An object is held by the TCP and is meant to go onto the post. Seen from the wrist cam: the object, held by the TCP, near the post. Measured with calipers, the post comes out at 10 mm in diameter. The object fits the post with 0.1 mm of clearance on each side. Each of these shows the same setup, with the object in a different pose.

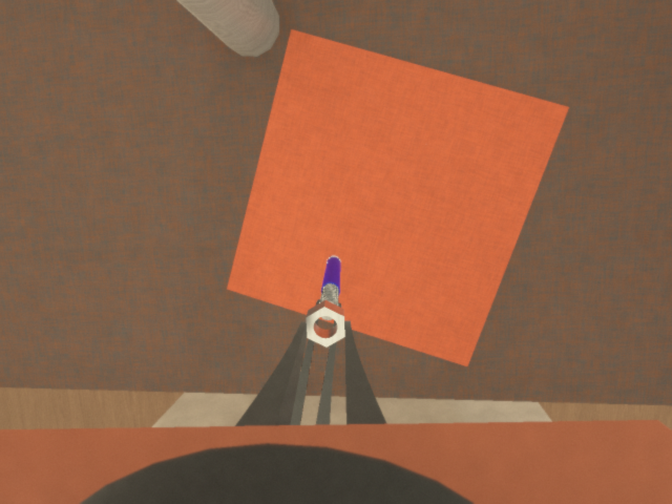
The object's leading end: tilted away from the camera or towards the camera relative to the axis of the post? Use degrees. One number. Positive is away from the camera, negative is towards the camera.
-5
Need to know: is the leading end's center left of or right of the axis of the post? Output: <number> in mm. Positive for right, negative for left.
0
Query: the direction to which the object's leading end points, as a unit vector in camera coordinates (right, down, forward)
[0.02, -0.24, 0.97]

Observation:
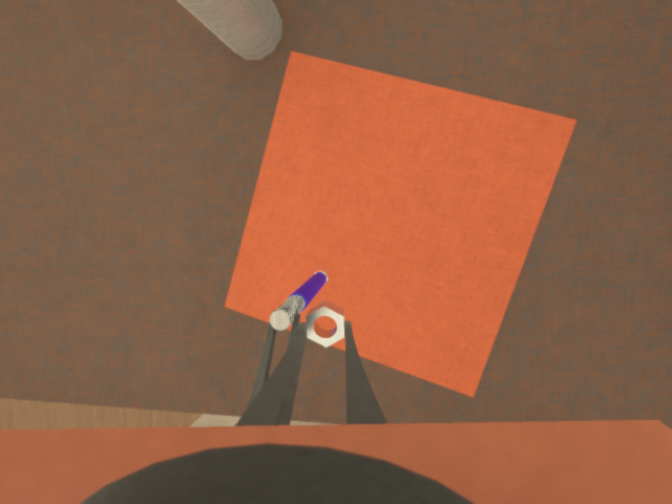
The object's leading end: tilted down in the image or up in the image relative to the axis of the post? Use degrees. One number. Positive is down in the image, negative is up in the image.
-8
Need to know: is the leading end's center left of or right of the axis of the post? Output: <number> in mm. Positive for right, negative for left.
22
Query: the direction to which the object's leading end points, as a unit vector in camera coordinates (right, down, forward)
[0.09, -0.21, 0.97]

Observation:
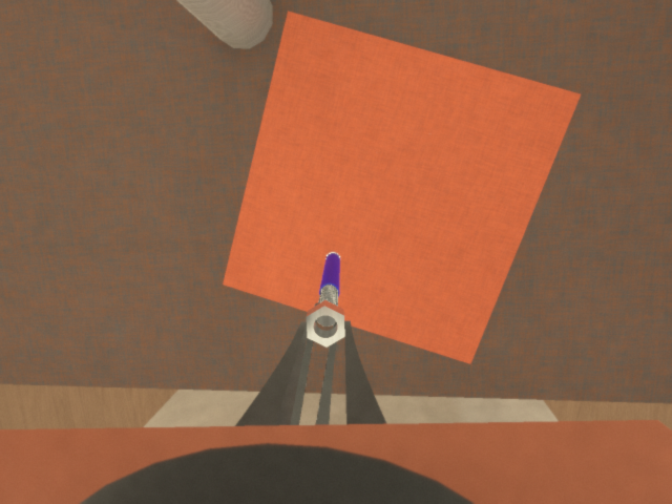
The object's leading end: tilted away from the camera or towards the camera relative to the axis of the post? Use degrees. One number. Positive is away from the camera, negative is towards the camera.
0
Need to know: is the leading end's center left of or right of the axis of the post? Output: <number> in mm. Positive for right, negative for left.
0
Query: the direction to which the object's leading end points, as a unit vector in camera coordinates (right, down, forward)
[0.01, -0.18, 0.98]

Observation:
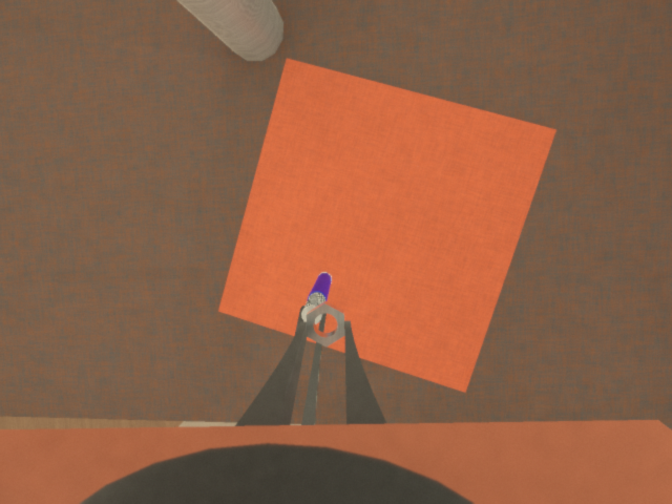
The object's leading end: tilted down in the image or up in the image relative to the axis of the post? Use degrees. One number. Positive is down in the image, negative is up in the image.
3
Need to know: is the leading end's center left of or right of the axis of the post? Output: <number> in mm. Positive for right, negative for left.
7
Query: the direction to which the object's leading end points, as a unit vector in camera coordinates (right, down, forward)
[0.02, -0.01, 1.00]

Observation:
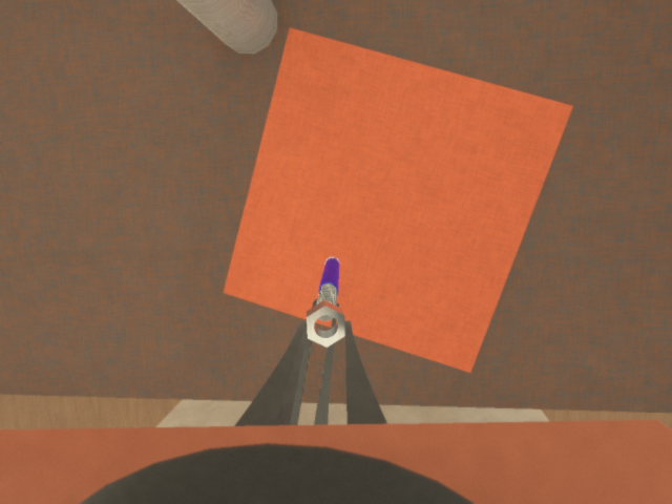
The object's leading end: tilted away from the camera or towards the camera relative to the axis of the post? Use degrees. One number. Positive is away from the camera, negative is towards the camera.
-1
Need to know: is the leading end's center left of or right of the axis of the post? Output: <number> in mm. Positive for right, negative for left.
0
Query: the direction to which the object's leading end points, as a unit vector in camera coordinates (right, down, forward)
[-0.09, -0.17, 0.98]

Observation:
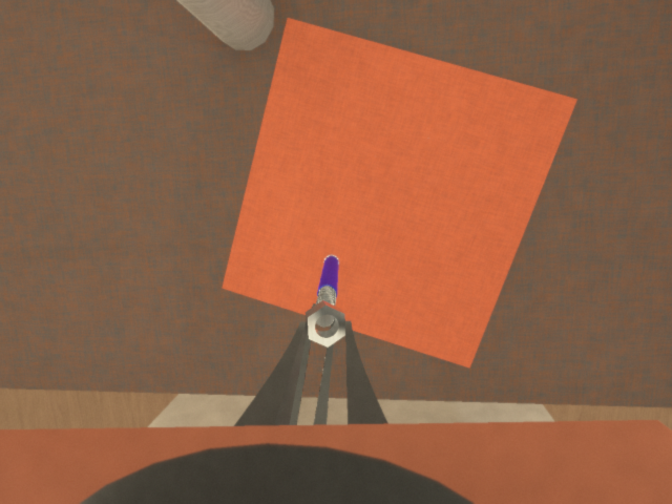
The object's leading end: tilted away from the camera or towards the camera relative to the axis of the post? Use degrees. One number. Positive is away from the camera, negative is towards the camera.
4
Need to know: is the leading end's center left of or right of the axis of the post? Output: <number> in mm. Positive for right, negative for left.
0
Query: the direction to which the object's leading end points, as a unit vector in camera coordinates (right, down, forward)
[-0.19, -0.13, 0.97]

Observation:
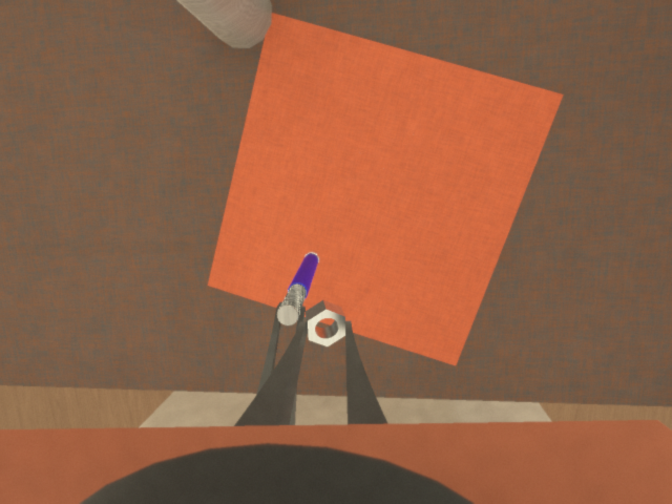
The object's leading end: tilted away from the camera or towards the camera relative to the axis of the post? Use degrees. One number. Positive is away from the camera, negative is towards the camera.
-8
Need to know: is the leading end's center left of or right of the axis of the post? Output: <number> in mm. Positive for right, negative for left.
16
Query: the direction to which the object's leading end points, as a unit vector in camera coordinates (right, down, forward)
[-0.18, -0.37, 0.91]

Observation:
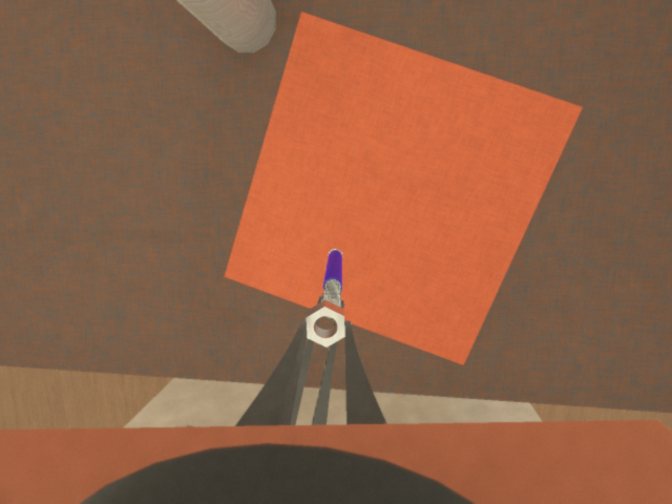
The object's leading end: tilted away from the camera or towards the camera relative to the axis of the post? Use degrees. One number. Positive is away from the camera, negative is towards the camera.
-3
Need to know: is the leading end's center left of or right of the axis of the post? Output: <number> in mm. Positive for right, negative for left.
-2
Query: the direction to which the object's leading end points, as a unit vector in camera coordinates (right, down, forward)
[-0.01, -0.24, 0.97]
